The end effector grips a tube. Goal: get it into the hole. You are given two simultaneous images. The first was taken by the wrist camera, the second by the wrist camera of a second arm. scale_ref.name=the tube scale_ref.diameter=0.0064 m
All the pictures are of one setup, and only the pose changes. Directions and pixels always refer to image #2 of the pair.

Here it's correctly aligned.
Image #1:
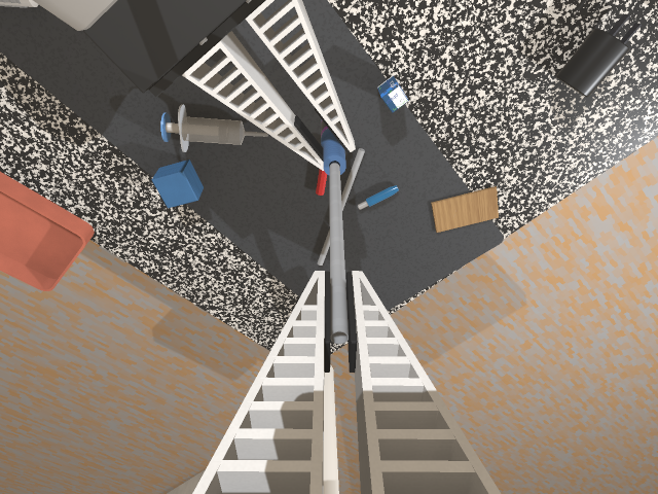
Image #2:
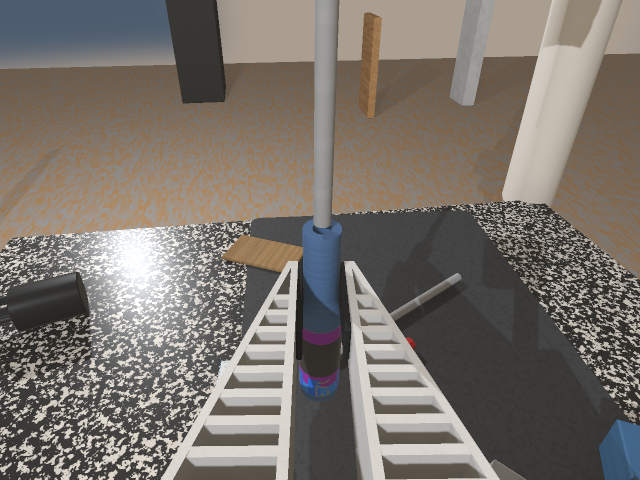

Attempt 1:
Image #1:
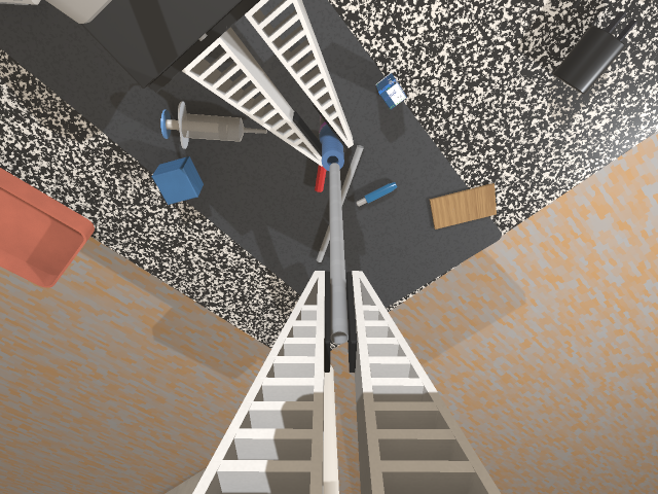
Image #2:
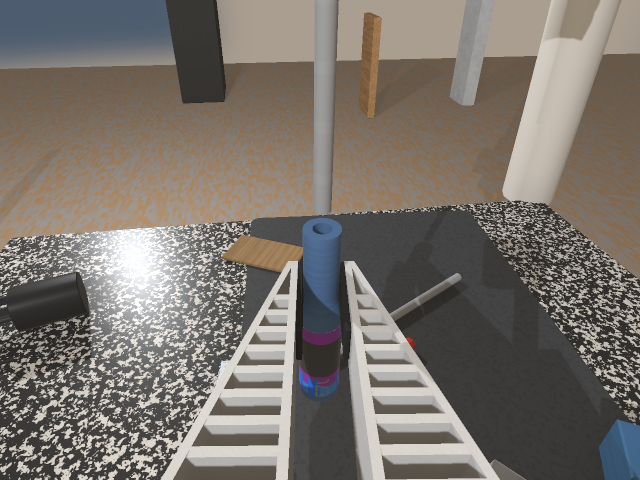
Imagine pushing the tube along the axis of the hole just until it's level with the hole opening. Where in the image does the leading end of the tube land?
(322, 225)
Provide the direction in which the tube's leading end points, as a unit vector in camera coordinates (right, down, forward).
[-0.01, 0.81, 0.58]

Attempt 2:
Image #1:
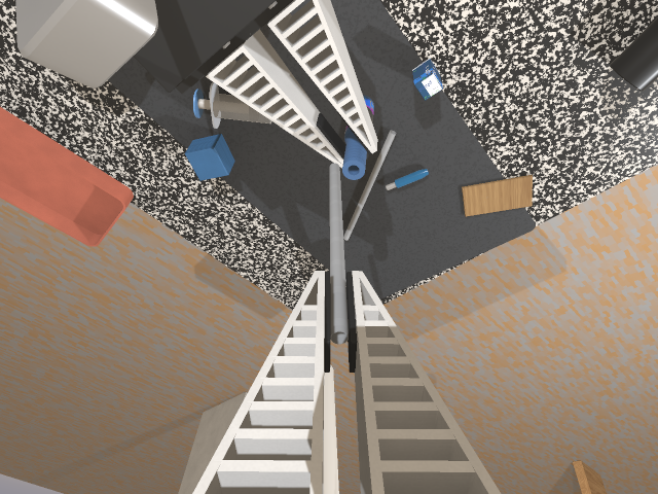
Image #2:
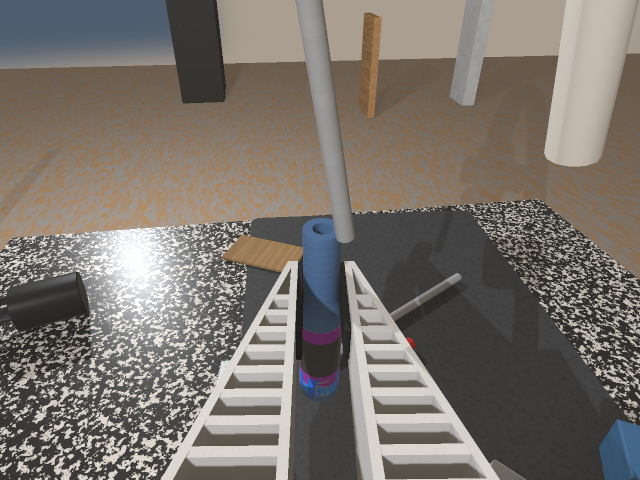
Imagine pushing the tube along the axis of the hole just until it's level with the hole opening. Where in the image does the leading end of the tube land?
(345, 243)
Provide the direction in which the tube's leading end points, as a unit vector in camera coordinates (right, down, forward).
[0.16, 0.78, 0.61]

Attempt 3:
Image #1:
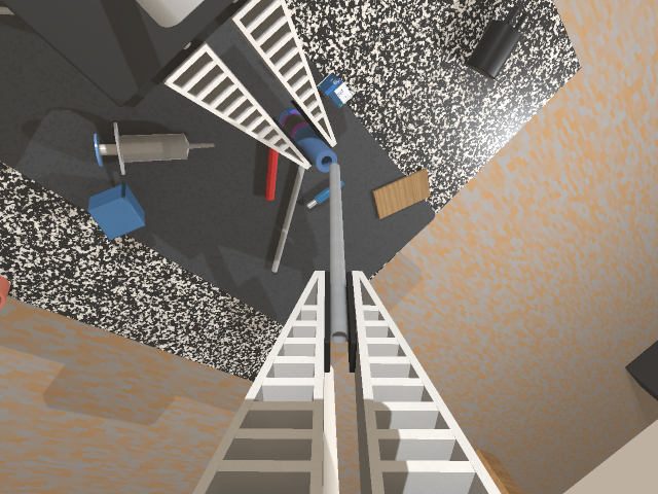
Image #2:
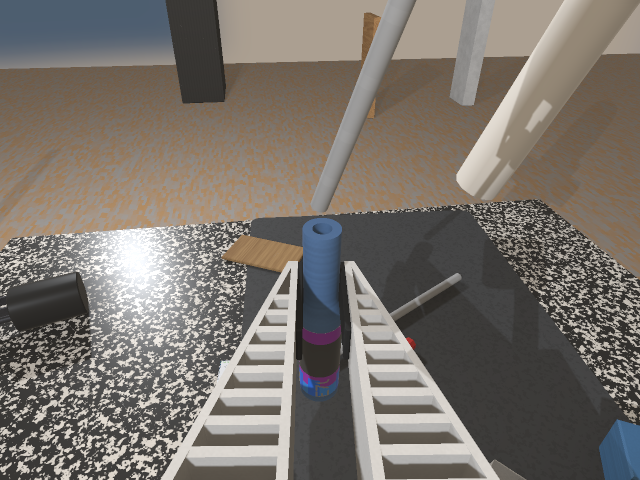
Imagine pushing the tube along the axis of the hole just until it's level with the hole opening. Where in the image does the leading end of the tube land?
(318, 224)
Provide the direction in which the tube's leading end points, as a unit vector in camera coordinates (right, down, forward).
[-0.29, 0.66, 0.69]
